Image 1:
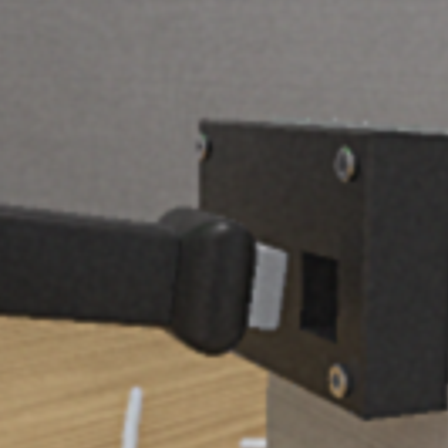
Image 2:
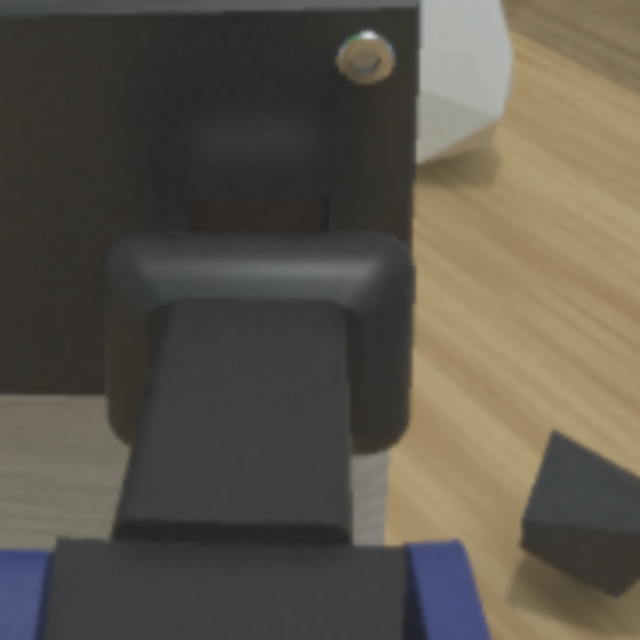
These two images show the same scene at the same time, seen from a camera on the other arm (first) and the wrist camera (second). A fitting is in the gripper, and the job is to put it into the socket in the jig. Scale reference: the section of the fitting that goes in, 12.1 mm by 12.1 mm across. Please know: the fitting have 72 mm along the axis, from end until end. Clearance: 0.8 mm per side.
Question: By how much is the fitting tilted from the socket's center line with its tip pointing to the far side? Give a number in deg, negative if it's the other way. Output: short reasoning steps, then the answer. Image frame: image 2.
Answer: If it were straight, the fitting would be seen about 32° from end-on
It's seen about 26° from end-on
Its tail end leans 32 - 26 = 6° to the near side, so its tip points to the far side
Answer: 6
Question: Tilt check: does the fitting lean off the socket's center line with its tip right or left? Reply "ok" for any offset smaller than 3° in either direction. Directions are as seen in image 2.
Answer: right
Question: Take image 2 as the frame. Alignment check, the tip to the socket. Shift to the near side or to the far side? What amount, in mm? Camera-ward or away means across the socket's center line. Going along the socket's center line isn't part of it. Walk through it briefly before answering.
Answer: Image 2: tip at (263, 288), socket at (260, 259)
Image 1: tip at (270, 285), socket at (319, 296)
Let g be the gap along the axis, d the offset away from image 2's camera, and s the offset to the right in image 2
s ≈ 0.1 mm
In image 2 it looks 2.8 mm out along the axis: 0.52 g + 0.85 d = 2.8
In image 1 it looks 7.7 mm out along the axis: 0.9 g + 0.06 d - 0.44 s = 7.7
Solving: g = 8.7 mm, d = -2.1 mm
Answer: far side, 2.1 mm
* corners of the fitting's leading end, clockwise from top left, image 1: (263, 246), (287, 255), (278, 326), (253, 314)
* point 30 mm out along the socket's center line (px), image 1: (138, 304)
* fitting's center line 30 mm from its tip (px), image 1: (76, 266)
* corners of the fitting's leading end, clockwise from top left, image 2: (201, 232), (324, 233), (322, 341), (203, 340)
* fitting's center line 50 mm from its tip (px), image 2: (231, 619)
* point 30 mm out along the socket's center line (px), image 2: (271, 444)
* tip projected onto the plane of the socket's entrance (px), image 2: (260, 241)
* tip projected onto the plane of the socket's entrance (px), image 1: (319, 284)
